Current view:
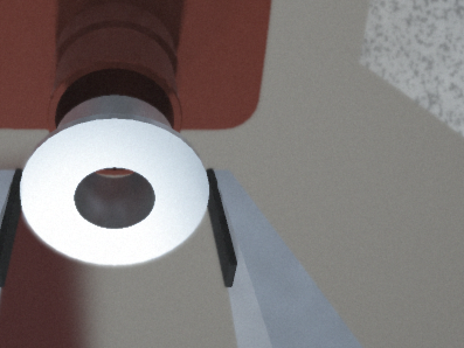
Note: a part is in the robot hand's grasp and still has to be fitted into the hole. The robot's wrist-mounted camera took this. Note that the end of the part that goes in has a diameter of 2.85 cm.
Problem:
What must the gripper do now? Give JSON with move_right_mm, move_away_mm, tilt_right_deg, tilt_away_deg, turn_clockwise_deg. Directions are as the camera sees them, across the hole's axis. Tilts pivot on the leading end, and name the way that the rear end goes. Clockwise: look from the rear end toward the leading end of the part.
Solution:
{"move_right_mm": 0.0, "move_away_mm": -0.1, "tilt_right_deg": 0, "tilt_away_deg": 0, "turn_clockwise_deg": 0}

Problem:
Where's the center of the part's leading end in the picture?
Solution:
[114, 149]

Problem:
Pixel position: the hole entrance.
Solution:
[114, 122]

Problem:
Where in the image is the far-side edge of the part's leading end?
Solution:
[114, 196]

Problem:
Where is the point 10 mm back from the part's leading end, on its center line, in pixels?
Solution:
[114, 175]

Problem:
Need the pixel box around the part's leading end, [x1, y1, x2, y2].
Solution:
[53, 95, 175, 196]

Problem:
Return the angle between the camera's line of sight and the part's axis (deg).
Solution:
34

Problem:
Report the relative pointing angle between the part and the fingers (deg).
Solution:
0

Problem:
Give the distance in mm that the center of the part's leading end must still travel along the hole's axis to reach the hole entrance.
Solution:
11.9 mm

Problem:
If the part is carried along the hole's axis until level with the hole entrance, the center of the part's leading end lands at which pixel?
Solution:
[114, 122]

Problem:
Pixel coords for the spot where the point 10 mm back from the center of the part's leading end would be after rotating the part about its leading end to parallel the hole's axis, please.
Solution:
[114, 175]

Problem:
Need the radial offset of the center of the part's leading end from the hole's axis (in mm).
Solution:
0.1
